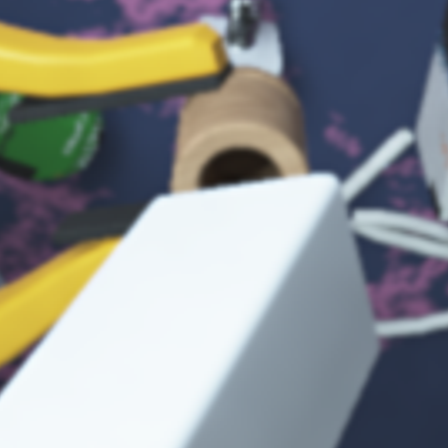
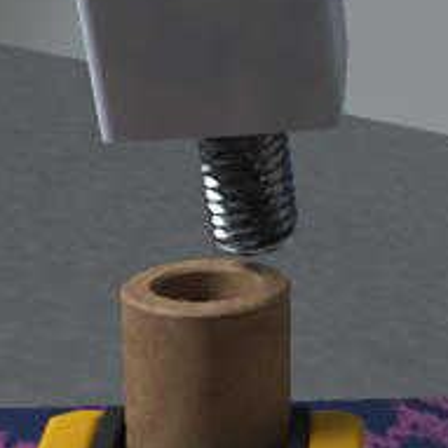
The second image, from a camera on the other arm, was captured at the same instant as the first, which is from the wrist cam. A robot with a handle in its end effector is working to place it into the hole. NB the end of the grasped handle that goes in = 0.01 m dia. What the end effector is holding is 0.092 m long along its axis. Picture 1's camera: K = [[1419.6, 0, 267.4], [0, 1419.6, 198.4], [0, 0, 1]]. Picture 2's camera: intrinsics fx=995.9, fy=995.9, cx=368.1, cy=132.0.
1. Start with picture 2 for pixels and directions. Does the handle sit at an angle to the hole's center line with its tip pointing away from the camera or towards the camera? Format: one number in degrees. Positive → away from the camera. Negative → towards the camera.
15
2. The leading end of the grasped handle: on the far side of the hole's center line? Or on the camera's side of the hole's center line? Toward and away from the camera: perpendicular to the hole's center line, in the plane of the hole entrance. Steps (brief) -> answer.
Picture 2: tip at [256, 234], hole at [206, 283]
Picture 1: tip at [302, 217], hole at [241, 188]
Let g be the gap along the axis, d the offset away from picture 2's camera, and s the offset to the right in picture 2
s ≈ 5.5 mm
In picture 2 it looks 5.2 mm out along the axis: 0.95 g + 0.32 d - 0.01 s = 5.2
In picture 1 it looks 7.9 mm across the axis (right is positive): 0.91 d + 0.42 s = 7.9
Solving: g = 3.5 mm, d = 6.1 mm
So: Far side
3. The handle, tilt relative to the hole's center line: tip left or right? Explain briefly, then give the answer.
Tip at [256, 234]
20 mm back along its center line: [233, 71]
If it were straight, that would be at [253, 58]
The difference has a component of 21.6 px left
At about 9.39 px/mm, that's 21.6 / 9.39 = 2.3 mm
Its rear end leans asin(2.3 / 20) = 7° that way, so its tip points right
So: Right
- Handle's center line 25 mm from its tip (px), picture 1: [249, 304]
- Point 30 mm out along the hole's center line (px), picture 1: [240, 295]
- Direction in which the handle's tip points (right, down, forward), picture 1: [0.26, -0.38, 0.88]
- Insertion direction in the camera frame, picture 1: [-0.01, -0.40, 0.92]
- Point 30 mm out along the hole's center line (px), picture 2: [200, 0]
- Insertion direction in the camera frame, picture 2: [-0.01, 0.98, 0.17]
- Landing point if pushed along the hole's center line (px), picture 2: [256, 263]
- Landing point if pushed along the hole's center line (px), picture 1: [301, 206]
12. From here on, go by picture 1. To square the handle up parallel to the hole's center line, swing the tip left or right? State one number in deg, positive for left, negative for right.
16
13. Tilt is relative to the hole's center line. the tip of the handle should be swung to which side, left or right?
left
